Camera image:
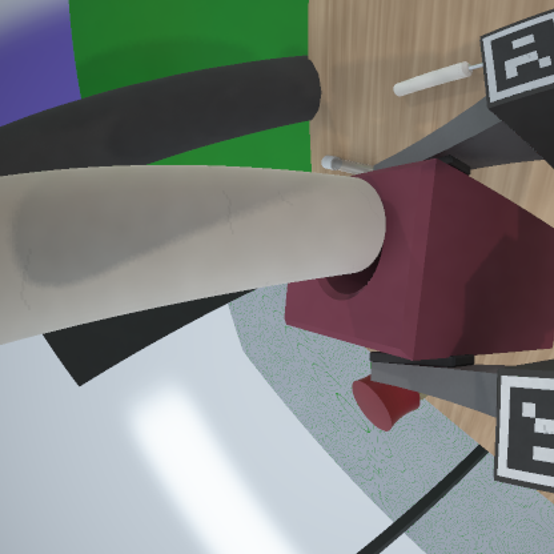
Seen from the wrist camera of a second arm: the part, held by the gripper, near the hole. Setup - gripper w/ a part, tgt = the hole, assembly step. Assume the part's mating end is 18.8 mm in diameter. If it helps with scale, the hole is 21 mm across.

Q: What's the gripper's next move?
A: Swing the part's rear end 10 deg up in the image and 10 deg farther from the camera, pivoting on its tip. Shift the part 4.0 mm down in the image and 4.4 mm farther from the camera. Then push it straight in.
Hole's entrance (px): [344, 244]
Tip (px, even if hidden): [351, 225]
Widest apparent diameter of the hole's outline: 99 px
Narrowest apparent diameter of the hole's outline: 60 px
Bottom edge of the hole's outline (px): [334, 292]
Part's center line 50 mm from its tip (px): [73, 246]
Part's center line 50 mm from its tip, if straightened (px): [77, 177]
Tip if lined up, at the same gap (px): [334, 242]
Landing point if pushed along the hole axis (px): [362, 227]
